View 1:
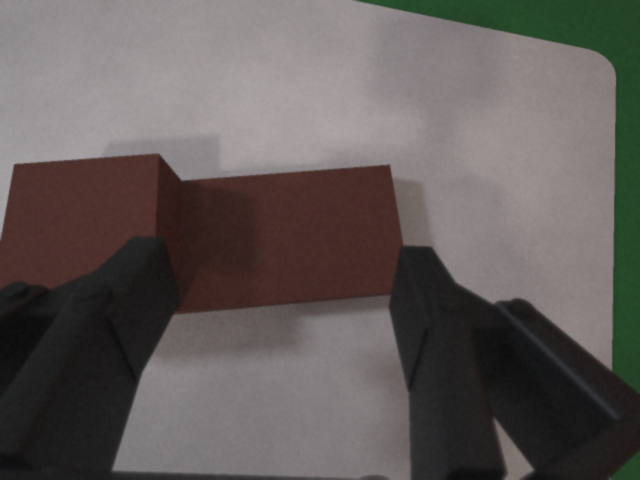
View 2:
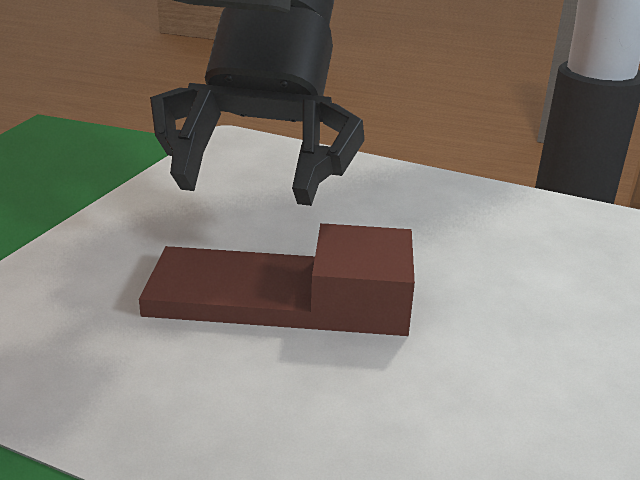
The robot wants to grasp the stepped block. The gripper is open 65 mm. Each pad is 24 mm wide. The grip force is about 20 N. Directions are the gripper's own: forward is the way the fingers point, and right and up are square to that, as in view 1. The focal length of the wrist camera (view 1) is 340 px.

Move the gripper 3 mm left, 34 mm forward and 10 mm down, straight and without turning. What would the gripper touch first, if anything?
The stepped block

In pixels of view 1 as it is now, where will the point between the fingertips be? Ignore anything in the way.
[286, 239]

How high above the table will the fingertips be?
27 mm

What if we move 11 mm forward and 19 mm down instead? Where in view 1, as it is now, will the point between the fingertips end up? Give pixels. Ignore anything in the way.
[288, 296]

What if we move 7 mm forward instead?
[286, 259]

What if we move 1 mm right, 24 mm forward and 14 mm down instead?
[293, 262]

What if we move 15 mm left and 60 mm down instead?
[250, 391]

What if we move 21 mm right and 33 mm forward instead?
[349, 220]
